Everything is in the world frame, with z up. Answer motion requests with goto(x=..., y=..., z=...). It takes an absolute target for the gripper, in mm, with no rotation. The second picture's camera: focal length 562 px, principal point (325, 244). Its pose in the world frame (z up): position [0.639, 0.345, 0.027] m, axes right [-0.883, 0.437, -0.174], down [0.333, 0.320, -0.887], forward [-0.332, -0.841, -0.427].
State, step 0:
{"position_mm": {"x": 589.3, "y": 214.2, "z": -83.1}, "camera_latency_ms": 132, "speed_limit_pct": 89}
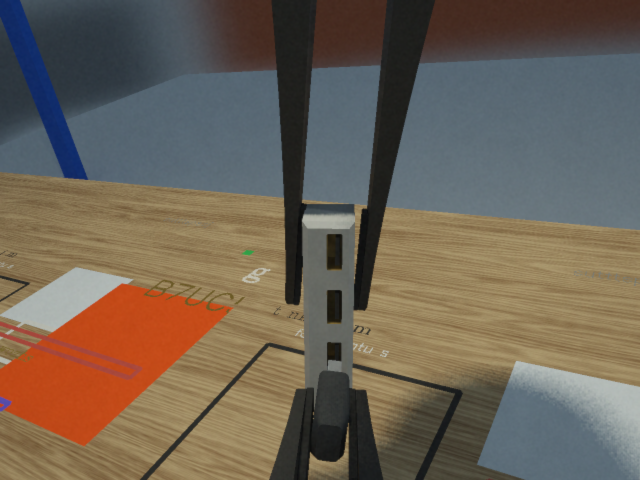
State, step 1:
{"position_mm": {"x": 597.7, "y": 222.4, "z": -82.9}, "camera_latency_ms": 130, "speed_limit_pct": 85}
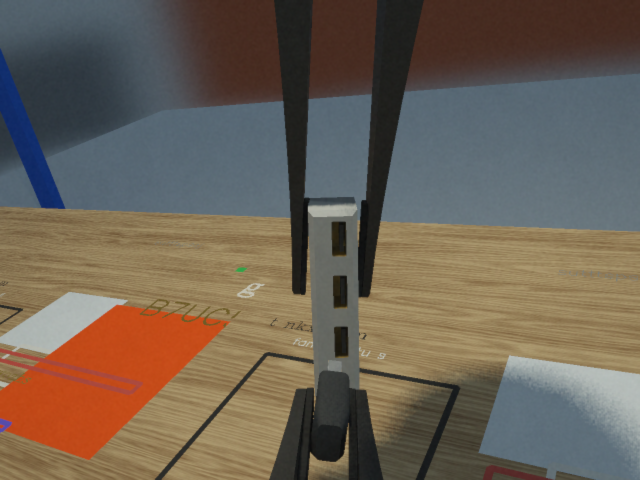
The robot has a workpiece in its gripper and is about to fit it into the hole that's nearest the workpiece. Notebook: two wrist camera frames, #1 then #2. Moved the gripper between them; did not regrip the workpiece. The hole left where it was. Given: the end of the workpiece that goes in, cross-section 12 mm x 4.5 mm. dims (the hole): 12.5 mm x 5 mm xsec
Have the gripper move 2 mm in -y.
goto(x=597.7, y=220.4, z=-82.9)

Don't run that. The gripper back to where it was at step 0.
goto(x=589.3, y=214.2, z=-83.1)
